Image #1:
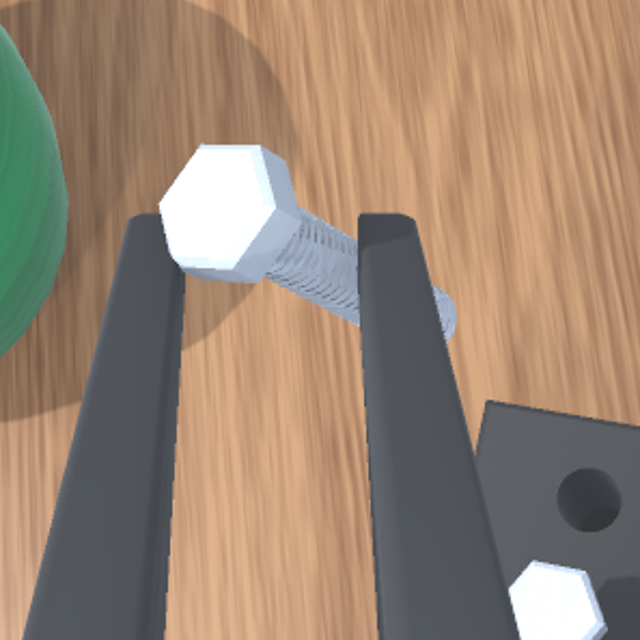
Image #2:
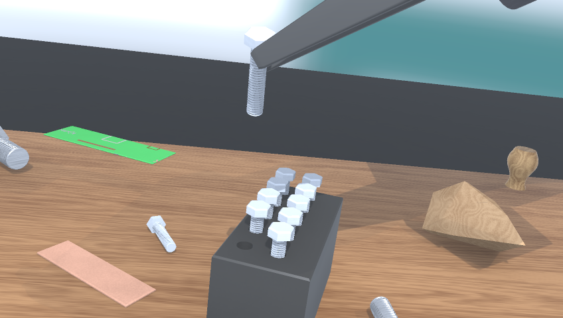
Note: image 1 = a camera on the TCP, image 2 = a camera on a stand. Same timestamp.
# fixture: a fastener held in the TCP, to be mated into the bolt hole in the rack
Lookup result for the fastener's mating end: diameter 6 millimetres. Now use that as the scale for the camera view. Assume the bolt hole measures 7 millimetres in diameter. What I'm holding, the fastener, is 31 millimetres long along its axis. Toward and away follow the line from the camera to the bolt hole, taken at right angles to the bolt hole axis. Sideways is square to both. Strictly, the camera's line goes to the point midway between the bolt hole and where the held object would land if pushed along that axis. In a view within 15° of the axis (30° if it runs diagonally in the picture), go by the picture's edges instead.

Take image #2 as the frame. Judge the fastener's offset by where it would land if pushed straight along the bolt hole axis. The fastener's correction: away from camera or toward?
Away from the camera.
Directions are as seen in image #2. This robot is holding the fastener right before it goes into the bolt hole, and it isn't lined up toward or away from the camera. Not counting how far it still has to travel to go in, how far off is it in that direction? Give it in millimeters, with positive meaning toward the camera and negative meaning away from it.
+7 mm
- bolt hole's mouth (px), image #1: (589, 499)
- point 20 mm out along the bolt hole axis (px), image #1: (566, 452)
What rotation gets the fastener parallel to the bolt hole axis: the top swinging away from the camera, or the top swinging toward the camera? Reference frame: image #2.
away
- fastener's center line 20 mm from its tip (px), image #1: (295, 249)
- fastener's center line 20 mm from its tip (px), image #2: (258, 62)
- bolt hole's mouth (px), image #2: (244, 245)
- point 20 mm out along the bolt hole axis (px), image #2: (249, 201)
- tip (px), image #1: (427, 322)
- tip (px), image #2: (254, 111)
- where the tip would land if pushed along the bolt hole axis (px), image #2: (239, 253)
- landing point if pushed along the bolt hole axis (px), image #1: (525, 489)
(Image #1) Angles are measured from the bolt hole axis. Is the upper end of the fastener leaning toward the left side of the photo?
Yes
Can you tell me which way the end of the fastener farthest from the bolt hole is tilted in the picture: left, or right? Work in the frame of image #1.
Left
